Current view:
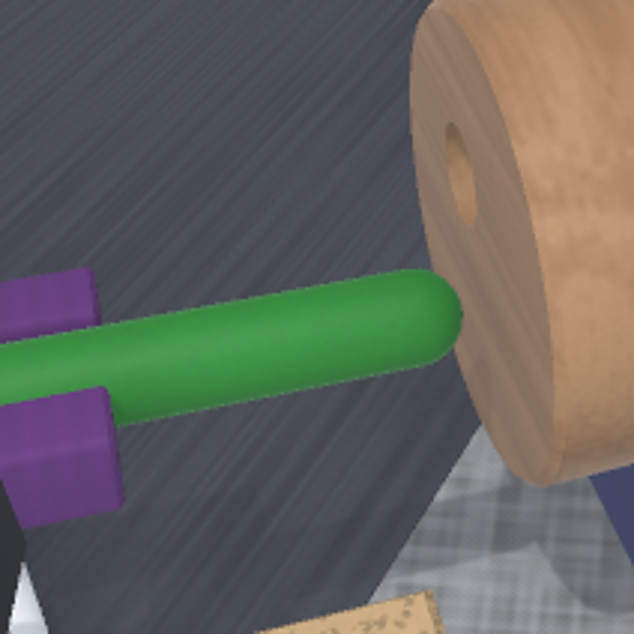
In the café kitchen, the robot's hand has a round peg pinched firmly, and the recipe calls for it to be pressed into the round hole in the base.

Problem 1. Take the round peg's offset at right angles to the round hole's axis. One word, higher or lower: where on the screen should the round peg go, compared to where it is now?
higher
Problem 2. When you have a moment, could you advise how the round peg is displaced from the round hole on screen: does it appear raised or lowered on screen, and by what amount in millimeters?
Lowered, 11.7 mm
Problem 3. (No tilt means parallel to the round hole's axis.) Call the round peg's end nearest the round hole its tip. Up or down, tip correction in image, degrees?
Up 2°
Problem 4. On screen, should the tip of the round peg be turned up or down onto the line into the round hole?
up
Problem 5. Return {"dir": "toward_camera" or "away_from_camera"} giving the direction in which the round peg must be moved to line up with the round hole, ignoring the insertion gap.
{"dir": "away_from_camera"}
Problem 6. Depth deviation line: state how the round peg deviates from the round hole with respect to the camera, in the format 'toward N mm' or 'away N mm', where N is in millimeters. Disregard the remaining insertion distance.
toward 6.5 mm
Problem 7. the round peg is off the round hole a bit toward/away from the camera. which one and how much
toward, 6.5 mm
